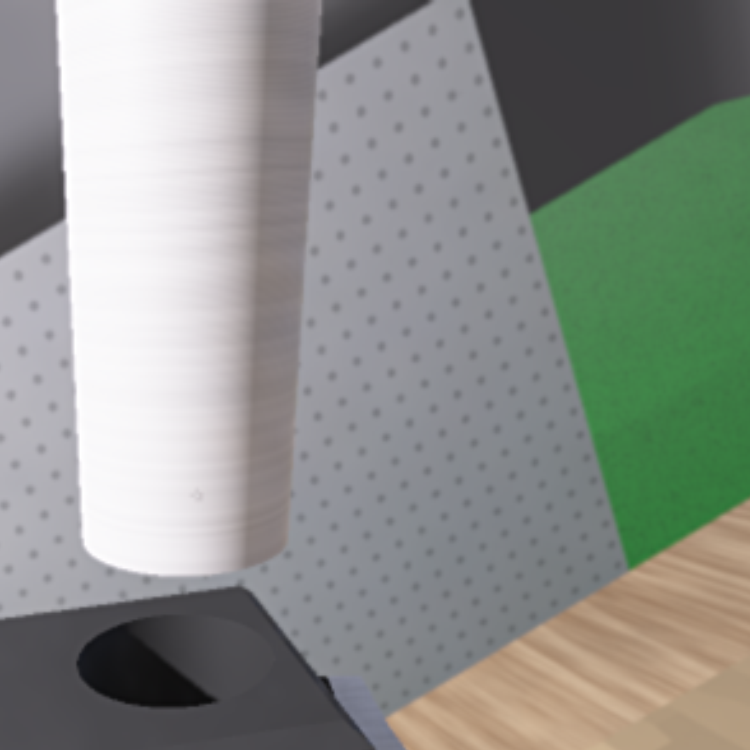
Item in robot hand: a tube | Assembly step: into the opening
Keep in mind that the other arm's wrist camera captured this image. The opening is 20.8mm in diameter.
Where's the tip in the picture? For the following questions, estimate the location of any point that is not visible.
(184, 535)

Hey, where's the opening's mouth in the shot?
(173, 656)

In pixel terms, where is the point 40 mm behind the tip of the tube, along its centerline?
(187, 68)

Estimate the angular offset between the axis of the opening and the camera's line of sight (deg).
61.6°

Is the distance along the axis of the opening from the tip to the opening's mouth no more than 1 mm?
no

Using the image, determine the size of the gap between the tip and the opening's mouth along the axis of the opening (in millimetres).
13.6 mm

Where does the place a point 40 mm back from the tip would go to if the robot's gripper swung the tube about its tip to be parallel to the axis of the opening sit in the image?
(163, 71)

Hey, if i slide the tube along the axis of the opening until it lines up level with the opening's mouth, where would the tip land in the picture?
(189, 654)

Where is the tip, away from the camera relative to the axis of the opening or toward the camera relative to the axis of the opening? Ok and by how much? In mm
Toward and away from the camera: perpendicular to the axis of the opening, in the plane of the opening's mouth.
away, 0.4 mm

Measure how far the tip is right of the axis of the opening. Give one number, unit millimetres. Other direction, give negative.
1.7
